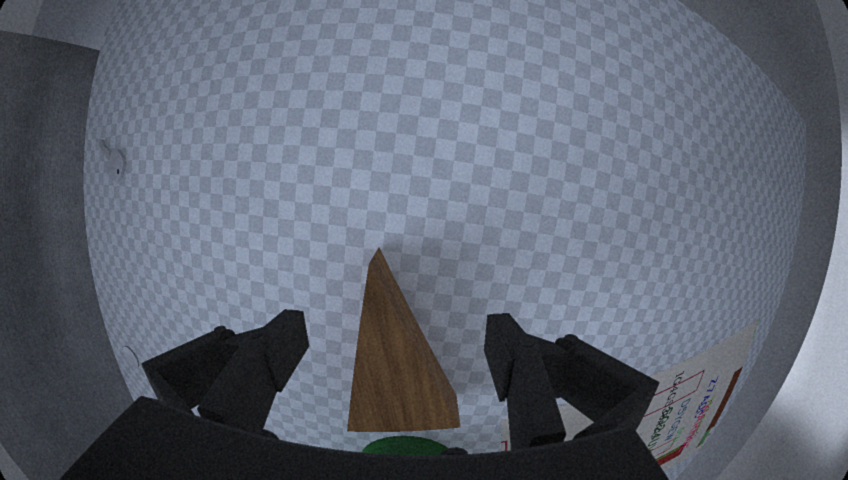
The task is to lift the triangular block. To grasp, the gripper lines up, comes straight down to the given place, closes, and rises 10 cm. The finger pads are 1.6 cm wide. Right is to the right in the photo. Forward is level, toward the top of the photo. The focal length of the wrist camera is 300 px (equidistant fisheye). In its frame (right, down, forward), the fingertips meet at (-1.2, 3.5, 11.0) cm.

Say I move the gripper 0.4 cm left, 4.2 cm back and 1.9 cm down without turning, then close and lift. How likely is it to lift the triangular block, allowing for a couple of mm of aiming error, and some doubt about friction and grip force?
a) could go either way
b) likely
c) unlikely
b

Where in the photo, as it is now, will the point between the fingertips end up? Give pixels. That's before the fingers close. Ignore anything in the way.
(392, 384)

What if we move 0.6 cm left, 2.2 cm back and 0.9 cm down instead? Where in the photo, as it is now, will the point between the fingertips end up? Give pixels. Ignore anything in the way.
(384, 364)
